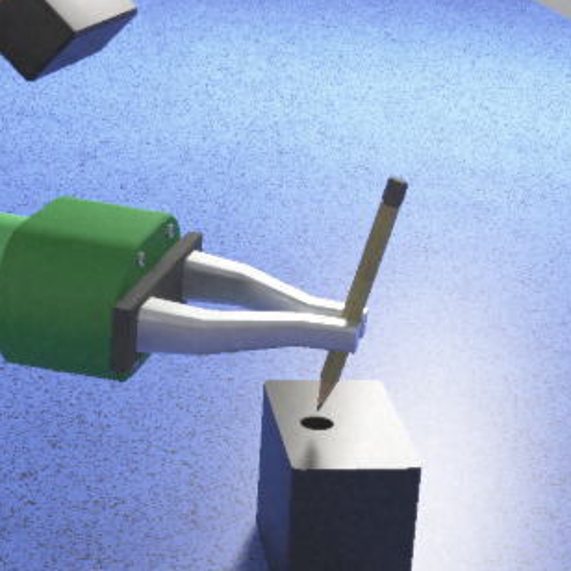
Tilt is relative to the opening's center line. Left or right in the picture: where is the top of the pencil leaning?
Right
